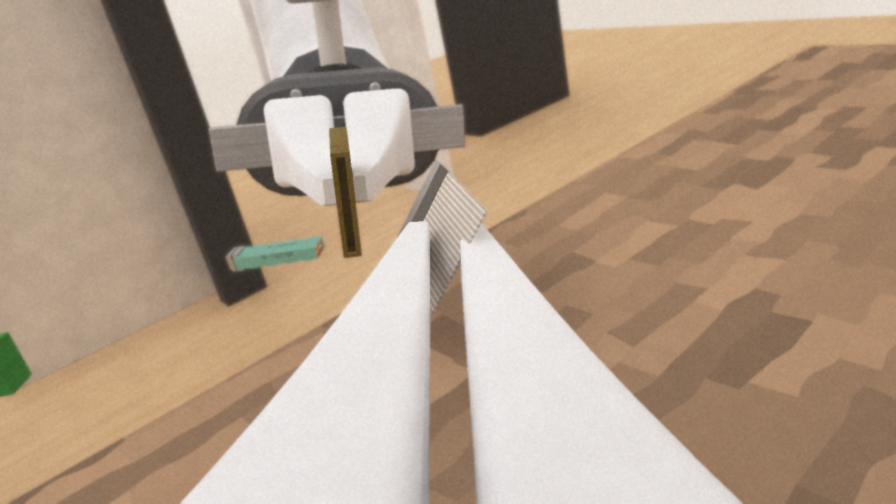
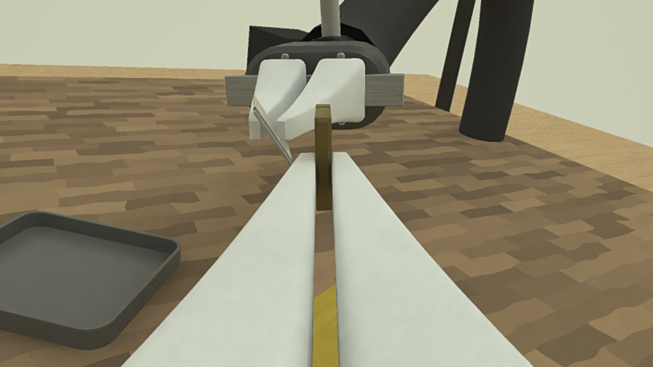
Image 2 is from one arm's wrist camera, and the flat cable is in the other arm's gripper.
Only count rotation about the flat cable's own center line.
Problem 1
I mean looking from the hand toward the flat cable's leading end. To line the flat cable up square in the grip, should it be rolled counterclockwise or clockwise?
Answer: counterclockwise
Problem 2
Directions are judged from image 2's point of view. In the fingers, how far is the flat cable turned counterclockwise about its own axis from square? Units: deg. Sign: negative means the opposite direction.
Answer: +30.0
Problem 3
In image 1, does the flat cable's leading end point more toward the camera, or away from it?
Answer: away
